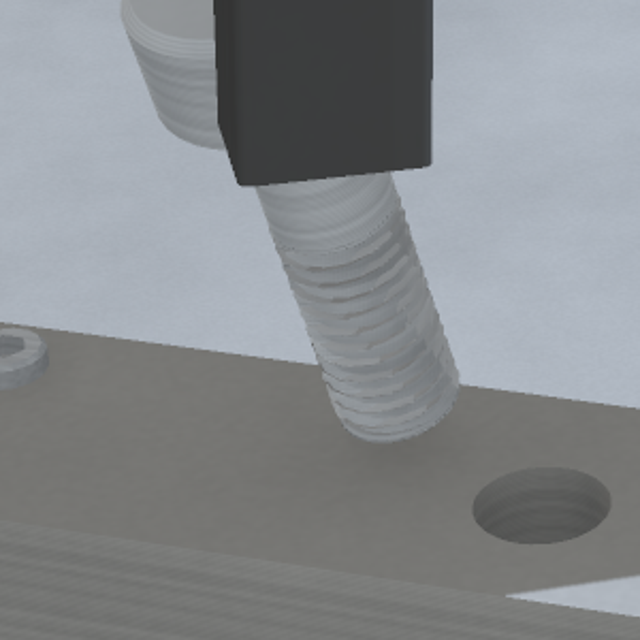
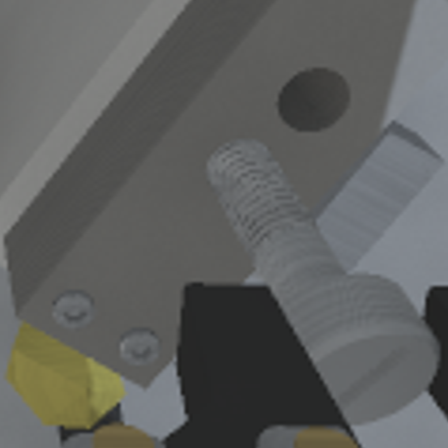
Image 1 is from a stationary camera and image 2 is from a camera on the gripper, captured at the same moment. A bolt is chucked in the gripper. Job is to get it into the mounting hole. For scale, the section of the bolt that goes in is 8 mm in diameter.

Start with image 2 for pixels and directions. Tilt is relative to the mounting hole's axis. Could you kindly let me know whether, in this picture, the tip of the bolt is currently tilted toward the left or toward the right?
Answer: The tip is tilted toward the left.
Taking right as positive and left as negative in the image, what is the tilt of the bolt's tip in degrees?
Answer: -9°
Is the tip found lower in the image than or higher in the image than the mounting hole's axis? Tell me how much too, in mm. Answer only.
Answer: Lower, 7.0 mm
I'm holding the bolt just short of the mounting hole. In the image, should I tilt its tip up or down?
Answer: Down
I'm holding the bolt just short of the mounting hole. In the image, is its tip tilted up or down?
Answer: Up
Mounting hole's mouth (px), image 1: (542, 504)
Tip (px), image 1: (400, 400)
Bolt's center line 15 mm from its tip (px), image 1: (336, 217)
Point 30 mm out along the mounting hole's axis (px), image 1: (519, 56)
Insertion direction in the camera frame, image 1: [0.01, 0.93, 0.38]
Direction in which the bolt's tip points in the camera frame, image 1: [0.18, 0.81, 0.55]
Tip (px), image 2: (237, 163)
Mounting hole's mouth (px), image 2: (313, 100)
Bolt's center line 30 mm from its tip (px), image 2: (348, 352)
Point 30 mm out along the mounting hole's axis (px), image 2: (413, 223)
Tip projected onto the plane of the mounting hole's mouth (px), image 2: (229, 151)
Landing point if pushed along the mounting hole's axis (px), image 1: (403, 447)
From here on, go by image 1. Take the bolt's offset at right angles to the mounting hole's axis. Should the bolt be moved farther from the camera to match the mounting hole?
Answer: No
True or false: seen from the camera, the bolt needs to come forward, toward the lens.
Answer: True
